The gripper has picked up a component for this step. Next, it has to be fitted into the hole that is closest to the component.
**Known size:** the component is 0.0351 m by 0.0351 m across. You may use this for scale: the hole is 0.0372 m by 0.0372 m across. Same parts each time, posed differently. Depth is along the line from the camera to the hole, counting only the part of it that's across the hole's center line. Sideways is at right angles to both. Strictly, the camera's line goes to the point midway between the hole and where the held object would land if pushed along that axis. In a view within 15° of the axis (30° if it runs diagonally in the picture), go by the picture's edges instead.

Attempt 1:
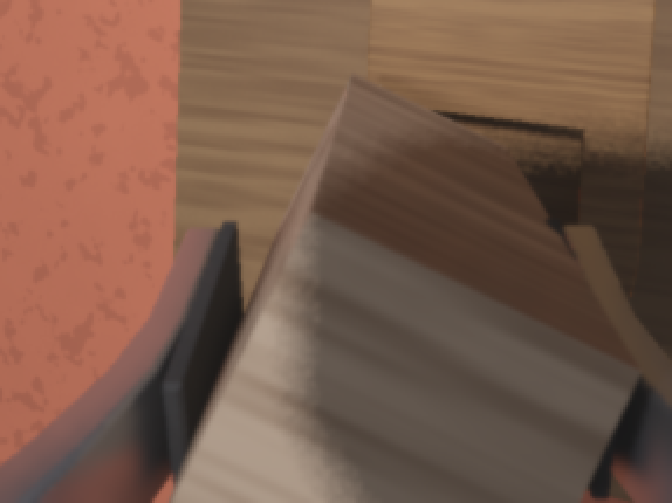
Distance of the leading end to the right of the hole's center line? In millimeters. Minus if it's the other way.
-18
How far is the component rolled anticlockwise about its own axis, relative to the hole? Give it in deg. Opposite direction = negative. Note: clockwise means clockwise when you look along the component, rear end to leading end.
-22
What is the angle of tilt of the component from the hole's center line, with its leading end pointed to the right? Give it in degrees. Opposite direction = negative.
-13
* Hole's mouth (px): [486, 205]

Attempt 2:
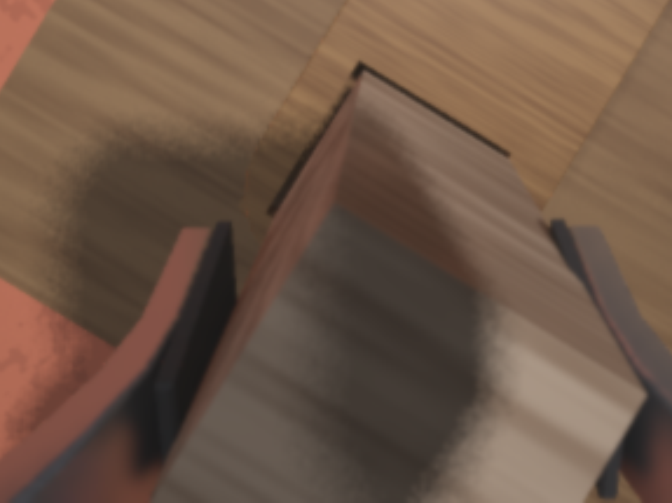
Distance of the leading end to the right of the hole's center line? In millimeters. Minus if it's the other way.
+1
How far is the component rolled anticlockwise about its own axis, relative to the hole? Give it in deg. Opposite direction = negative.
0
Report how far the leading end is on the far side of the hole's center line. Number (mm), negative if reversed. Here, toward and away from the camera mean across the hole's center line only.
0
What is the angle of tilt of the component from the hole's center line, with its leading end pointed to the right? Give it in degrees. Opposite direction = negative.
0
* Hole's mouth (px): [388, 183]

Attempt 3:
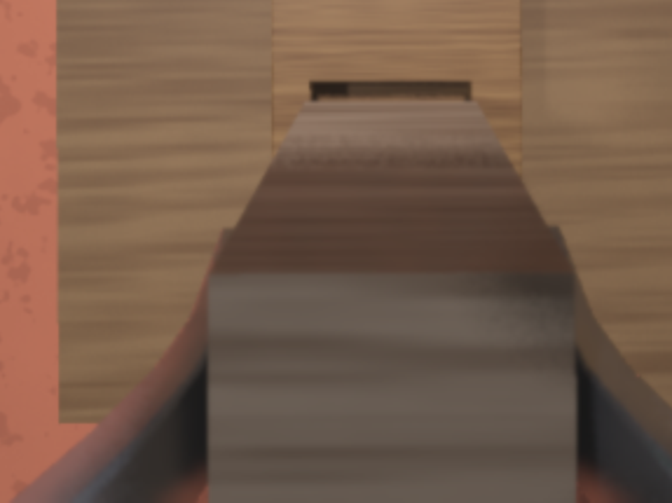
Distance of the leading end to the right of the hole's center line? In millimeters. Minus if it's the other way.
0
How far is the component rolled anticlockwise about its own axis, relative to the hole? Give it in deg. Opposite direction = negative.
0
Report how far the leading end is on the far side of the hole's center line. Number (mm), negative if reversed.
0
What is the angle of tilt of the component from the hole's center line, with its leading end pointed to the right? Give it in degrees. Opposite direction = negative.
0
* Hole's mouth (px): [390, 161]

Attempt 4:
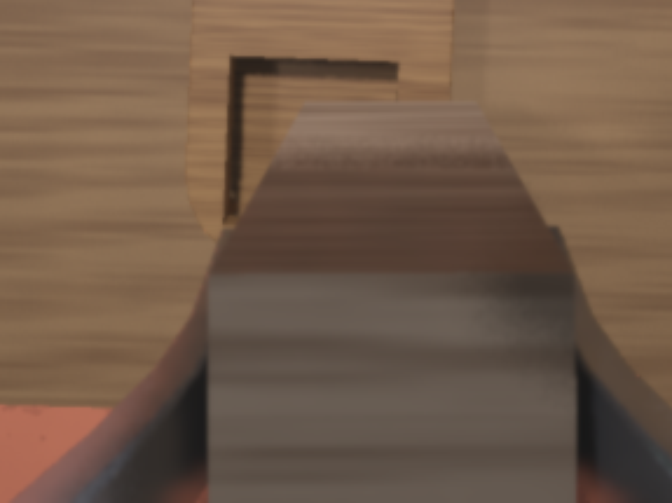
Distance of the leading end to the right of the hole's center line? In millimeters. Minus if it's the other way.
+18
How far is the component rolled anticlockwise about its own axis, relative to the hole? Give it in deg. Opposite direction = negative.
+2
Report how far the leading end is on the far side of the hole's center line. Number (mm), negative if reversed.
+3
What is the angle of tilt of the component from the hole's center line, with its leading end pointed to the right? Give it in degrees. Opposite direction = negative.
0
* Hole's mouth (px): [311, 143]

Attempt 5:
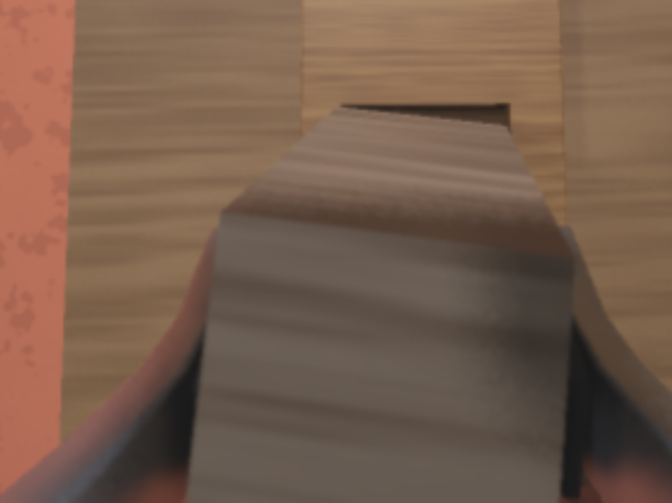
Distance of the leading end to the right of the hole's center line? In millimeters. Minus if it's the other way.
-3
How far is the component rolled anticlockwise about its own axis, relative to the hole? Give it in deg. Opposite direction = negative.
-6
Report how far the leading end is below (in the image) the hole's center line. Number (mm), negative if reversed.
0
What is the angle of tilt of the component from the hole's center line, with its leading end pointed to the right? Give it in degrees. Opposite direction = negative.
+5
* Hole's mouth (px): [426, 191]

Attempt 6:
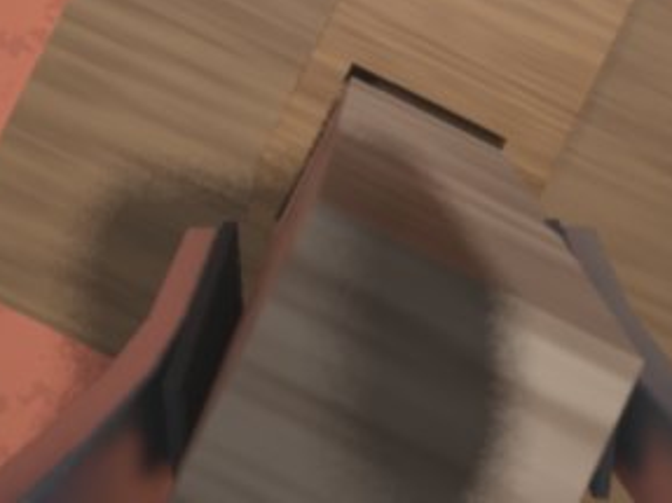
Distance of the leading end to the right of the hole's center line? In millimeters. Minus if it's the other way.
0
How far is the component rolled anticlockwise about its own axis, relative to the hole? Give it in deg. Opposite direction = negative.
0
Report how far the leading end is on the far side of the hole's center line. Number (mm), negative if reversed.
+1
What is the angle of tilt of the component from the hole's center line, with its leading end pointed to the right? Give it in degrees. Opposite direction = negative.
0
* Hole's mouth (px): [391, 179]

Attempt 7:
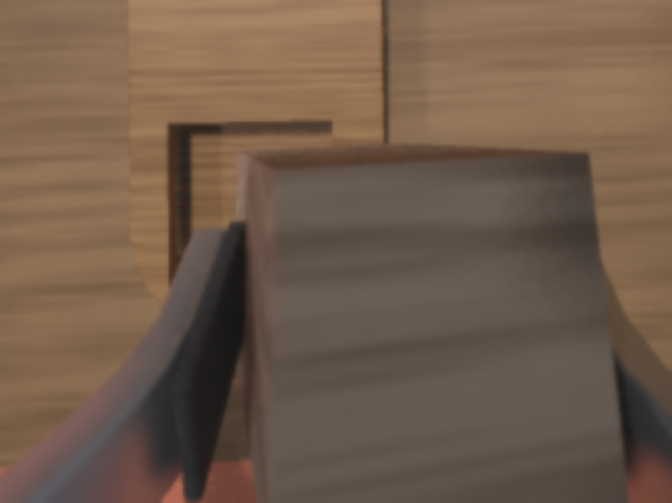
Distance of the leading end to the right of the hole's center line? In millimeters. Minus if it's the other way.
+17
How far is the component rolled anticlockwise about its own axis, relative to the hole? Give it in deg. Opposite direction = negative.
-1
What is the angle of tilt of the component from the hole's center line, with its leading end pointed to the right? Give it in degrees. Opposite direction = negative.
-9
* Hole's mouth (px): [250, 204]

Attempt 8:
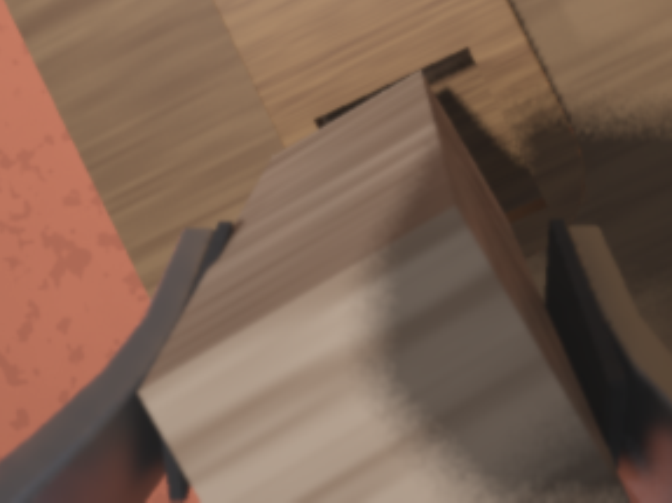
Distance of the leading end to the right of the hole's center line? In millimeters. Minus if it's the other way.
-7
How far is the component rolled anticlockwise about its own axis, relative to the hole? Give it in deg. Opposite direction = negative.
+4
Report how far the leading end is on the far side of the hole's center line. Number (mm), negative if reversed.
+5
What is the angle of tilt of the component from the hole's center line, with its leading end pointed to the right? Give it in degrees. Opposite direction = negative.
-6
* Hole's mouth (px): [428, 162]
